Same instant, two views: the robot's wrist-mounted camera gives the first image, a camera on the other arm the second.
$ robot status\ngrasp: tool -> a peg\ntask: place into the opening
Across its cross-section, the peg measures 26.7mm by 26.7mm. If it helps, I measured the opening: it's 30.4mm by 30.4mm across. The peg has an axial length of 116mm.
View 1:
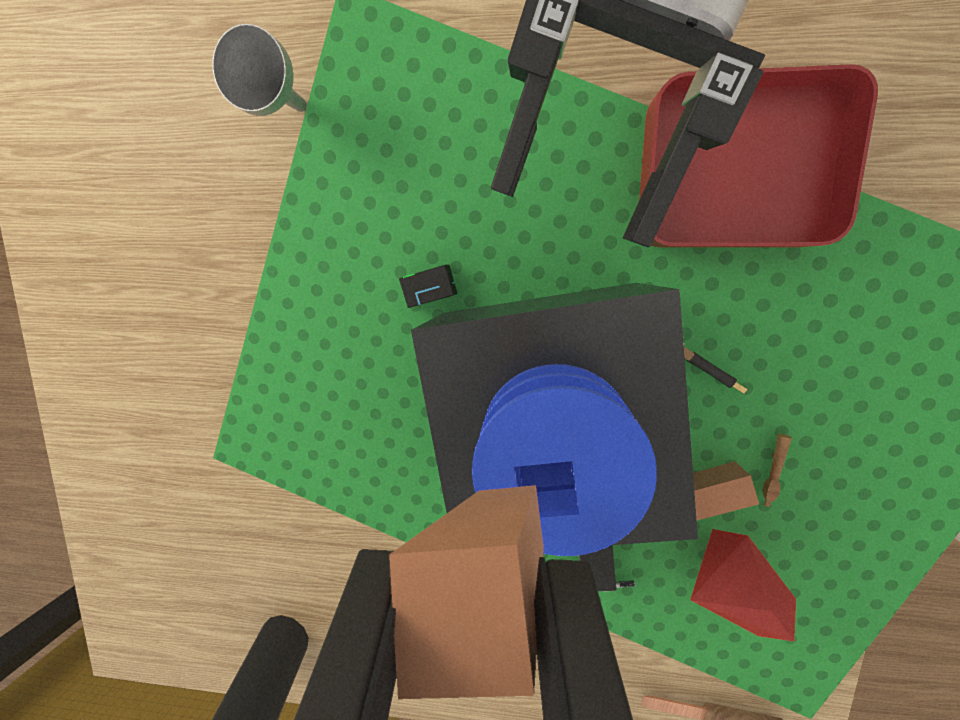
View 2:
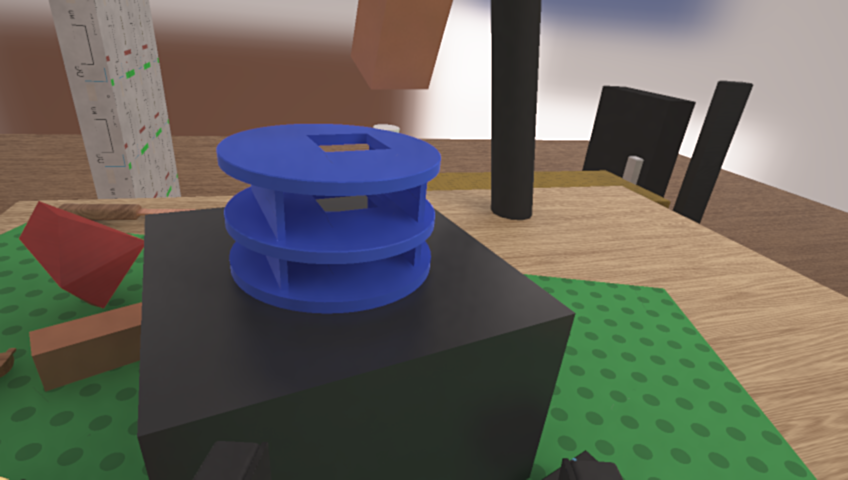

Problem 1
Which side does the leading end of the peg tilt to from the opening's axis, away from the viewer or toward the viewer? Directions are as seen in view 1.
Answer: Away
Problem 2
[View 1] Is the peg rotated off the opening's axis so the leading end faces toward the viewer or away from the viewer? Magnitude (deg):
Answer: Away, 22 degrees
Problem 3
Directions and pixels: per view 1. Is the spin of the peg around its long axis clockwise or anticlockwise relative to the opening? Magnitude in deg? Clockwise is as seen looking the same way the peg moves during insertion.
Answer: 0 degrees
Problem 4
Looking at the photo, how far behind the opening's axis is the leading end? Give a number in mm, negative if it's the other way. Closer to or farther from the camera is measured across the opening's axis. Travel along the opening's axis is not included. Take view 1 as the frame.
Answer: -2.6
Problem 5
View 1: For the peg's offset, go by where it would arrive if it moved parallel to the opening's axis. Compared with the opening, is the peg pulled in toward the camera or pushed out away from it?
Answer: Pulled in
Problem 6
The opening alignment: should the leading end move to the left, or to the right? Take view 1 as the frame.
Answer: Right
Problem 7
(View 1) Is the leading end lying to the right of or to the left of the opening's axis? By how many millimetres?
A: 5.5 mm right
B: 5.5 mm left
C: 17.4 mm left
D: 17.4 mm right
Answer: C
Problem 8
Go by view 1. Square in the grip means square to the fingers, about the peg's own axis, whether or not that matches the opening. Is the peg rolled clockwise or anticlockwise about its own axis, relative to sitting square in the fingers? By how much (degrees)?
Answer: Anticlockwise, 9 degrees
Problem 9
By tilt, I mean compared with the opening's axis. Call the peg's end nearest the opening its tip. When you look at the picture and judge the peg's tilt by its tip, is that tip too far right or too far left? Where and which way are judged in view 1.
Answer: The tip is too far right.
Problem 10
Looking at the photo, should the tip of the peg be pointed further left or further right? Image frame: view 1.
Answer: It should be pointed further left.
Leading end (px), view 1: [510, 518]
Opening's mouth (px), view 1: [546, 490]
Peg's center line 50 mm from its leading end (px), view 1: [497, 543]
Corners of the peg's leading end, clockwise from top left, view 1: [479, 490], [535, 485], [543, 546], [485, 551]
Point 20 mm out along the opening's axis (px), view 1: [547, 511]
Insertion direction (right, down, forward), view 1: [0.12, -0.21, 0.97]
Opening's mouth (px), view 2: [347, 141]
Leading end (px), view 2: [389, 72]
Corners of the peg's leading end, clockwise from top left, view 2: [350, 56], [405, 58], [428, 89], [370, 89]
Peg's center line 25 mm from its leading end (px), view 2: [401, 14]
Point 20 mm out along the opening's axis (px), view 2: [348, 96]
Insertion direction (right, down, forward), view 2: [-0.08, 0.89, 0.44]
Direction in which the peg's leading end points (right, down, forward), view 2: [-0.24, 0.66, 0.71]
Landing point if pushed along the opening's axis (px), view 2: [385, 143]
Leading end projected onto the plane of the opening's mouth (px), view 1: [513, 484]
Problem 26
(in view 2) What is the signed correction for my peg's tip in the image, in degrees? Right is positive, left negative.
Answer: 8°
